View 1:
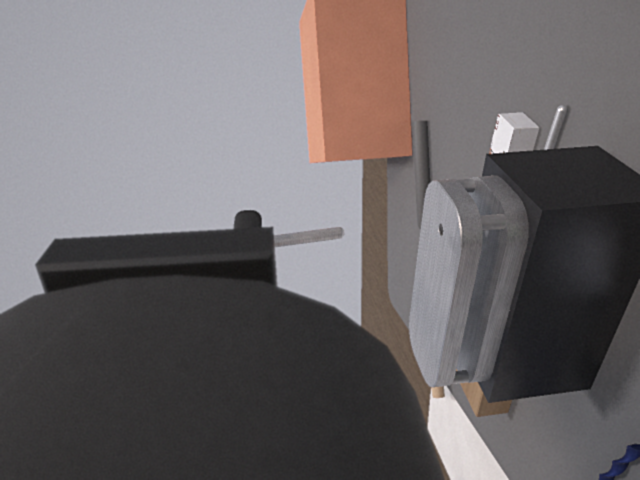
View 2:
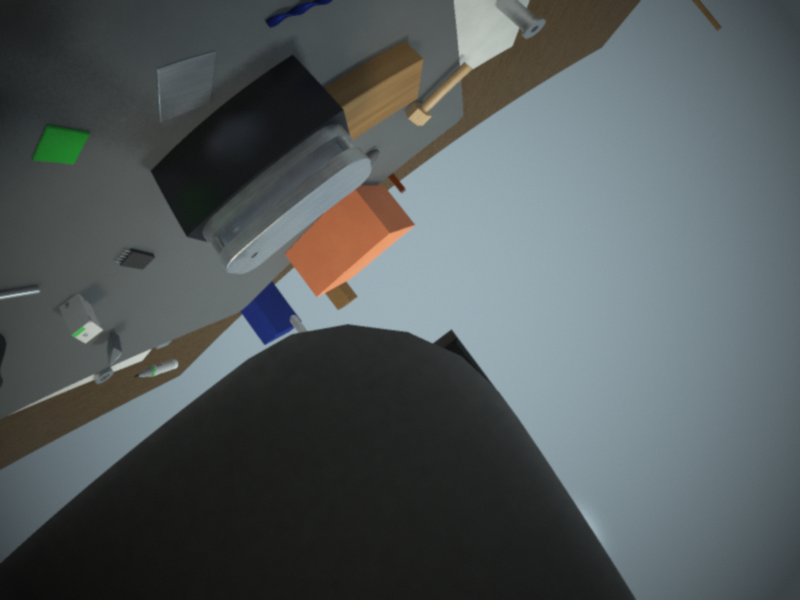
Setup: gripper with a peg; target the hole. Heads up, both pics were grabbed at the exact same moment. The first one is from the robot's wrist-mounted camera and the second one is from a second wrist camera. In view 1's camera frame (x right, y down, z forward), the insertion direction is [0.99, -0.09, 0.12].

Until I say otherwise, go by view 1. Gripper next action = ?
Tilt the peg's back end 2° up in the image and 5° farther from the camera, pivoting on its tip. Move the peg 2.2 mm down in the image and 1.6 mm farther from the camera. Then guide it straight in.
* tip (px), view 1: (344, 232)
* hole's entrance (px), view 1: (440, 229)
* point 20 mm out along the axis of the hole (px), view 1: (385, 234)
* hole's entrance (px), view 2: (255, 255)
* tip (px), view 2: (291, 315)
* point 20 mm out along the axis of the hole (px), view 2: (278, 287)
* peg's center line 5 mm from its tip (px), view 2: (297, 324)
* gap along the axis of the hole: 34.6 mm
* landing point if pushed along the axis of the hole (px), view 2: (250, 258)
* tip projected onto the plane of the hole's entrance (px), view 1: (441, 223)
